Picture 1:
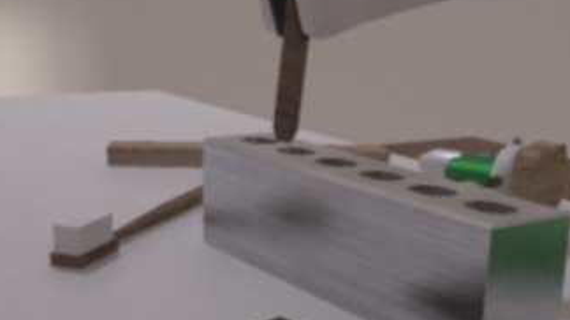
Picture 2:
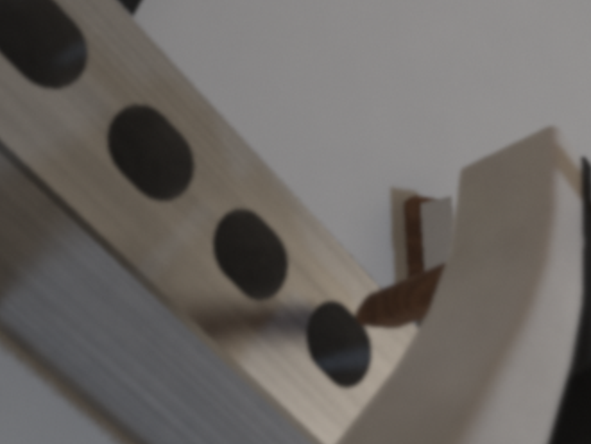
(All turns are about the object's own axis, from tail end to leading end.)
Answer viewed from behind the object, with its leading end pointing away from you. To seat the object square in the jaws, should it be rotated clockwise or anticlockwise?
clockwise
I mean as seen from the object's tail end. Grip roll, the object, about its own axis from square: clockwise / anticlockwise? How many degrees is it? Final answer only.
28° anticlockwise
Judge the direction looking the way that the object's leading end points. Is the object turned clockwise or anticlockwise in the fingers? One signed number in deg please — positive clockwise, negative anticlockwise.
-28
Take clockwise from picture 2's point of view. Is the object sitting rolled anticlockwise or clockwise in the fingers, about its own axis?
anticlockwise
